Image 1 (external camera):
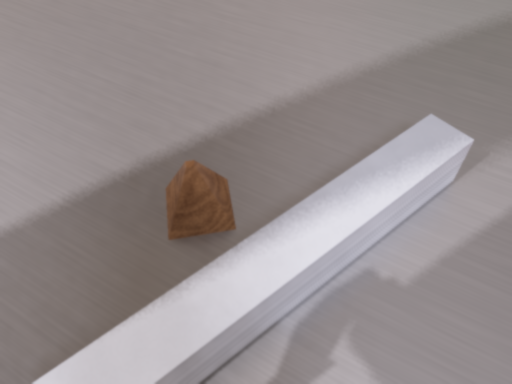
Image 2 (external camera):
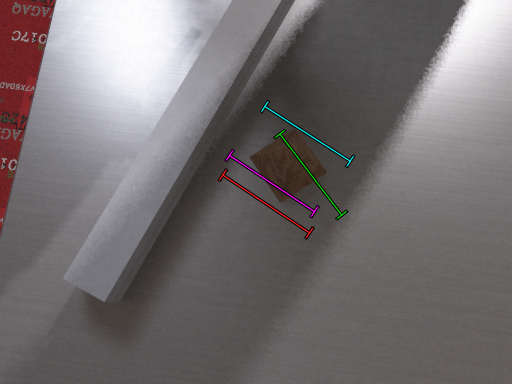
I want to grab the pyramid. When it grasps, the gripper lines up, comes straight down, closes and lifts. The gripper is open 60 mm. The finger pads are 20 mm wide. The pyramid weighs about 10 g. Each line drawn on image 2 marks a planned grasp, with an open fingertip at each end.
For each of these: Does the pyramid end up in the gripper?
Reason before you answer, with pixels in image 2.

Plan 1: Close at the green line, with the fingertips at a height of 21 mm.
Open fingertips: [279, 134] and [341, 215]
Way in: clear.
The fingers overlap it by 15 mm from their tips.
Width at the pads: 16 mm
Once gripped, the pads press on it about 25° from head-on.
Weight: about 10 g
Center of mass: [289, 160], 1 mm horizontally from the middle of where it's gripped
The pads can hold that.
Answer: Yes
